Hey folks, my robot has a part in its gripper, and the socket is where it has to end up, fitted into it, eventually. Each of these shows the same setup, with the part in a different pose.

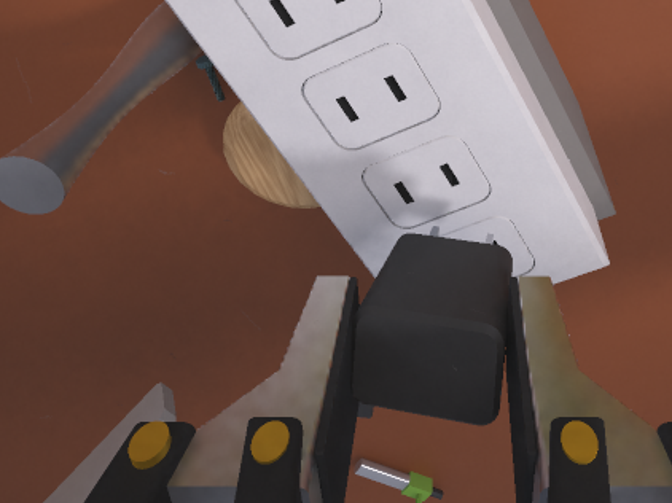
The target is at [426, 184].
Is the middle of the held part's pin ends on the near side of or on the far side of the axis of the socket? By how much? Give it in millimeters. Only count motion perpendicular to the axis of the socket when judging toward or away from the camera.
Far side, 6.1 mm
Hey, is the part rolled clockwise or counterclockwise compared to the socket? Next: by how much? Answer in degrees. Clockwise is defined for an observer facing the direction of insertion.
Clockwise, 29°
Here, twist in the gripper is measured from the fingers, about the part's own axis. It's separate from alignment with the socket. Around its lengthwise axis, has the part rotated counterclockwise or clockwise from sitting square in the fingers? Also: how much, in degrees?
Clockwise, 4°
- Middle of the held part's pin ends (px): [462, 242]

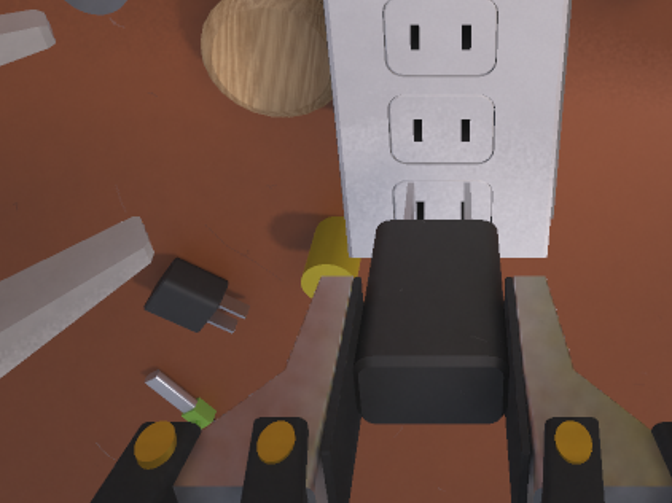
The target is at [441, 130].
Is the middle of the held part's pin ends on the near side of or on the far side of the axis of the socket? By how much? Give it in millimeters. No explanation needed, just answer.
0.0 mm
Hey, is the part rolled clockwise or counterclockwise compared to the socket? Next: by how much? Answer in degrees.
0°
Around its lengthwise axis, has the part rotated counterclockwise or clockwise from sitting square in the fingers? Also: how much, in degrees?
0°
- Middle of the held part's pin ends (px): [439, 192]

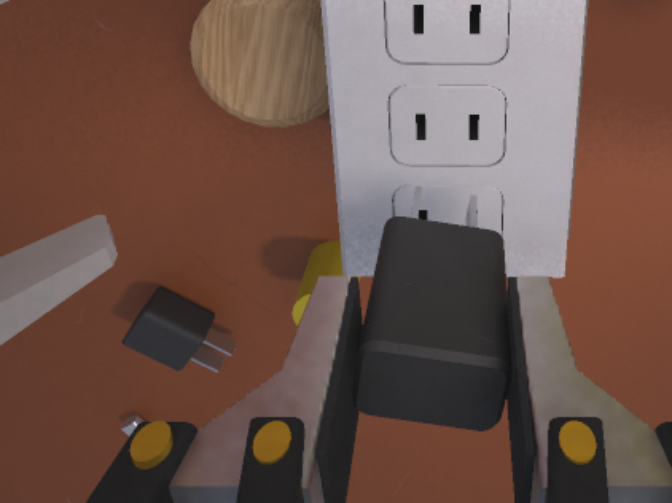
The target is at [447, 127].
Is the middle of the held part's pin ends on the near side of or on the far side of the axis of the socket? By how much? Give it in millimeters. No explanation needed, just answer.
Far side, 13.0 mm
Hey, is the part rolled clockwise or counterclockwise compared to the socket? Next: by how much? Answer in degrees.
Clockwise, 9°
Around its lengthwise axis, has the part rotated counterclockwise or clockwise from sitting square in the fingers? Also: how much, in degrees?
Clockwise, 9°
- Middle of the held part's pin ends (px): [444, 200]
